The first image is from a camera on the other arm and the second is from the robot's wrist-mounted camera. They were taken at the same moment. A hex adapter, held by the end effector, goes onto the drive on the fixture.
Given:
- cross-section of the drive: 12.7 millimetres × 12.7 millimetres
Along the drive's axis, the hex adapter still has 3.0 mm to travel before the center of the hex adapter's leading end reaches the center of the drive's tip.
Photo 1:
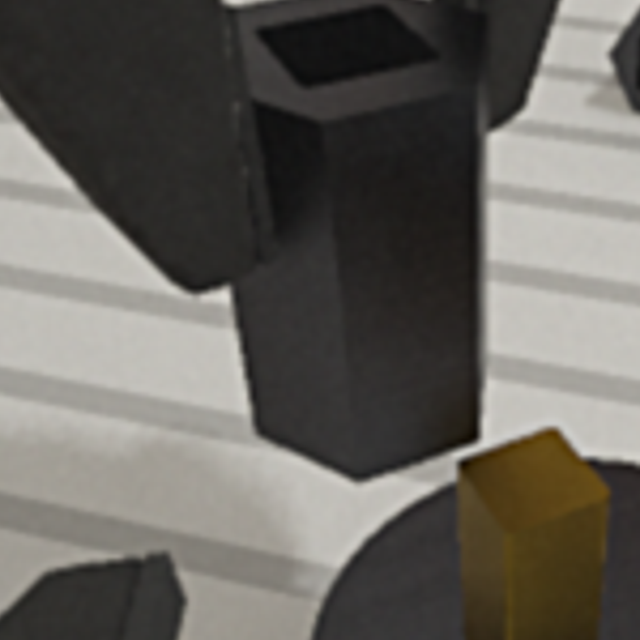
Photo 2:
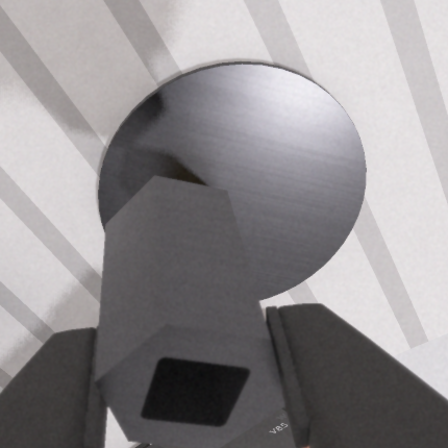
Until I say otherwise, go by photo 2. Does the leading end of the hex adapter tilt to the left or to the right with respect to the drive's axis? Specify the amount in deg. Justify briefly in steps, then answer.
Leading end at [175, 236]
30 mm back along its center line: [187, 339]
If it were straight, that would be at [184, 339]
The difference has a component of 2.8 px to the right
At about 6.39 px/mm, that's 2.8 / 6.39 = 0.4 mm
Its back end leans asin(0.4 / 30) = 1° that way, so its leading end points to the left
Answer: 1° left
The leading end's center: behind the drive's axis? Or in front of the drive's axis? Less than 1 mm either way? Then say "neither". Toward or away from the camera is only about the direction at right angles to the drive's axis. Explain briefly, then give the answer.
Photo 2: leading end at [175, 236], drive at [203, 298]
Photo 1: leading end at [375, 399], drive at [532, 477]
Let g be the gap along the axis, d the offset away from photo 2's camera, and s the offset to the right in photo 2
s ≈ -4.4 mm
In photo 2 it looks -13.1 mm out along the axis: 0.63 g + 0.77 d + 0.02 s = -13.1
In photo 1 it looks 8.4 mm out along the axis: 0.71 g - 0.45 d + 0.54 s = 8.4
Solving: g = 2.9 mm, d = -19.3 mm
Answer: in front
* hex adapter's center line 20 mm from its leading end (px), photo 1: [362, 246]
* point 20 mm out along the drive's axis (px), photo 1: [534, 328]
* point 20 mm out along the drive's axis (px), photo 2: [213, 361]
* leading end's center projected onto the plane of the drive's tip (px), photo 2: [174, 228]
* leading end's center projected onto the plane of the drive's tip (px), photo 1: [377, 418]
